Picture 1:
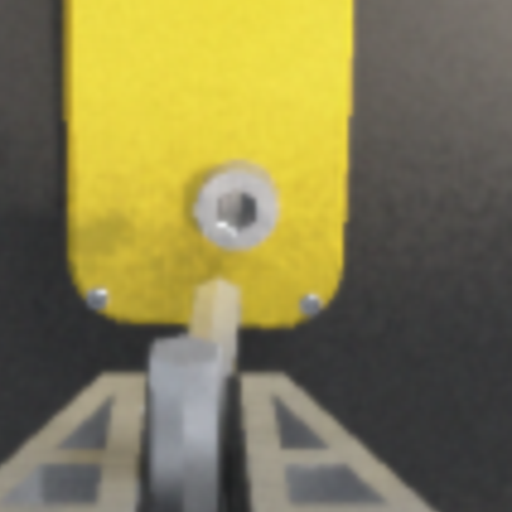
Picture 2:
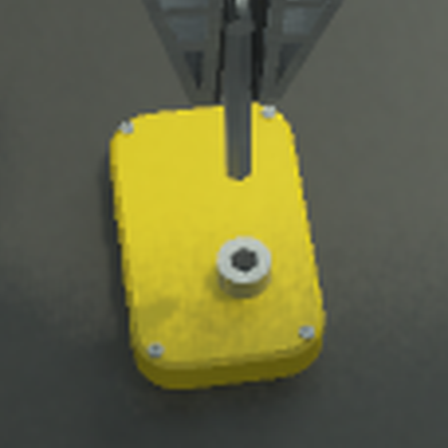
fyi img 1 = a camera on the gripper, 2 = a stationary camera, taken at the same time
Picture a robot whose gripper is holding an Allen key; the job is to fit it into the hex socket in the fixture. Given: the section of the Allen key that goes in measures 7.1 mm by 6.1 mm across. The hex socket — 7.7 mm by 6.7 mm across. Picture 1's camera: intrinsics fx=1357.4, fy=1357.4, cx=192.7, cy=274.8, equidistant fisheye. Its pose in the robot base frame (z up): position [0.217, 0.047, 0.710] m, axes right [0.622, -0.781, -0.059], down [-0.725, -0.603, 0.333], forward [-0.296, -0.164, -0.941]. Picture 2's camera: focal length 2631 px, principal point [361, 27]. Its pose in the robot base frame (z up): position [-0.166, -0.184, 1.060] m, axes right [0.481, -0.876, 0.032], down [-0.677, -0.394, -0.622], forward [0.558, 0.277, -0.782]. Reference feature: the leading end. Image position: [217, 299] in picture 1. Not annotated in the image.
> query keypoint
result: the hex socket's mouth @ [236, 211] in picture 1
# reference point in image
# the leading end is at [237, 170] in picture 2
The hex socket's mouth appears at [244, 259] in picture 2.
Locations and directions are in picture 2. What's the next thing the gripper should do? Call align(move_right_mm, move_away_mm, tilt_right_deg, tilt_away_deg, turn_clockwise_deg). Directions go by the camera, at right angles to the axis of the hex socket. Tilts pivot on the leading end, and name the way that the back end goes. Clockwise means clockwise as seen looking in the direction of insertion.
align(1.4, 1.0, 0, 3, 1)
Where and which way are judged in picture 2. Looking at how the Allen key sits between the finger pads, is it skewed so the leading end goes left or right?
Right
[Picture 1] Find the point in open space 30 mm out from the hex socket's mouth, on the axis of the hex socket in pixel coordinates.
[231, 267]
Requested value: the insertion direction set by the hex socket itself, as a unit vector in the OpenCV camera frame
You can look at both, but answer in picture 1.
[0.06, -0.33, 0.94]
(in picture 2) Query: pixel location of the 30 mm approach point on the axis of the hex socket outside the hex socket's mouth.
[243, 193]
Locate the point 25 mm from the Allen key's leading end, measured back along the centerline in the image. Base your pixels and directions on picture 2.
[237, 114]
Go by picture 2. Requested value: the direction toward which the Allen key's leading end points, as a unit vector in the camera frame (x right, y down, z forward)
[-0.03, 0.58, 0.81]
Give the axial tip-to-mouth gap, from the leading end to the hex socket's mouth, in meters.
0.0415
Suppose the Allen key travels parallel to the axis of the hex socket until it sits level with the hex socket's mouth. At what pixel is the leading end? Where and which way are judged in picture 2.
[238, 263]
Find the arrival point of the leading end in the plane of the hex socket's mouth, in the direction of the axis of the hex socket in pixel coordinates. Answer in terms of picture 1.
[228, 215]
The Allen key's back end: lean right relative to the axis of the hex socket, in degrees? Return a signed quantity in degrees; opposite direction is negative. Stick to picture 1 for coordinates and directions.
0
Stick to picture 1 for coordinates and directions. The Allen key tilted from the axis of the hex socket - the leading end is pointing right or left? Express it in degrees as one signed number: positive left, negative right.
0
